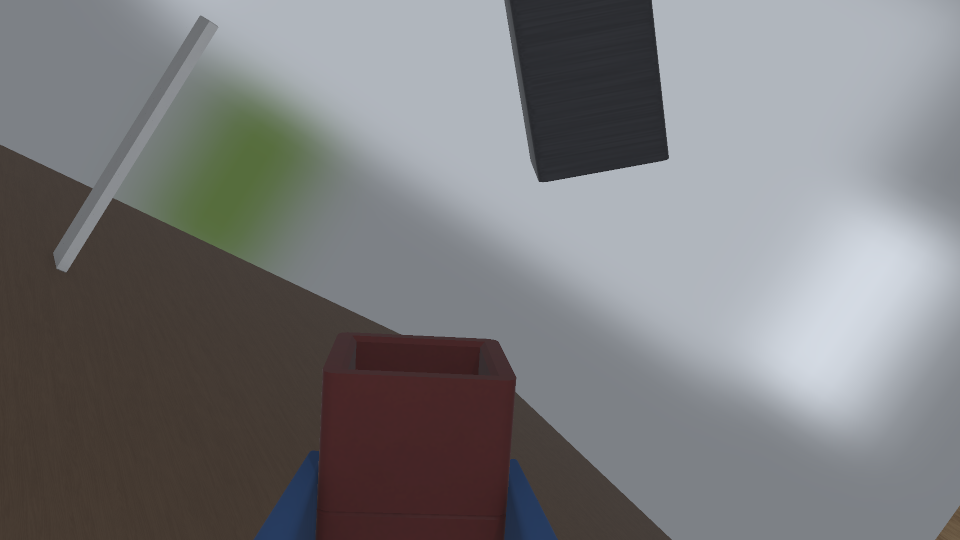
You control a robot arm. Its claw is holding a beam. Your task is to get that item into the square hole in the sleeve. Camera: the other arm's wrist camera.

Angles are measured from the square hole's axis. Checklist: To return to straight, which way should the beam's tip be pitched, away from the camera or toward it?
The tip should be pitched 11.8° toward the camera.
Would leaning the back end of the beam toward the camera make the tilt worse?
Yes
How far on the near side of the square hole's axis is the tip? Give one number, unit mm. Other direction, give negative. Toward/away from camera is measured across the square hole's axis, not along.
-3.4
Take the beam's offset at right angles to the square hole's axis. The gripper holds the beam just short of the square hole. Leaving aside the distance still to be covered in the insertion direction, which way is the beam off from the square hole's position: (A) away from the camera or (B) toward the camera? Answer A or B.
A
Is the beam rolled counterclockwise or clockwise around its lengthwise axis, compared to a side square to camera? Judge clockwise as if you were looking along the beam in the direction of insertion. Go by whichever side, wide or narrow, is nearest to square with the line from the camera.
Counterclockwise
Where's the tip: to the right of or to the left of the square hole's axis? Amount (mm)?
26.3 mm right
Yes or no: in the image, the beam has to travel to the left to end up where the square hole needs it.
Yes
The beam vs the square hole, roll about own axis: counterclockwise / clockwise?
Clockwise
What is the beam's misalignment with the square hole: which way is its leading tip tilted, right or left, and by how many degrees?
Right, 13.6 degrees
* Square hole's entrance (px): [419, 353]
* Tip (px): [595, 159]
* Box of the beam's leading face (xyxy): [530, 138, 671, 183]
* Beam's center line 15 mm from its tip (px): [582, 65]
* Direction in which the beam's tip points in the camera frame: [0.18, 0.93, 0.31]
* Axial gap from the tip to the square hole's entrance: 33.5 mm
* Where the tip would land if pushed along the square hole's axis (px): [578, 361]
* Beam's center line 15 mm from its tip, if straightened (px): [603, 64]
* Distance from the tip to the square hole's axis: 26.5 mm
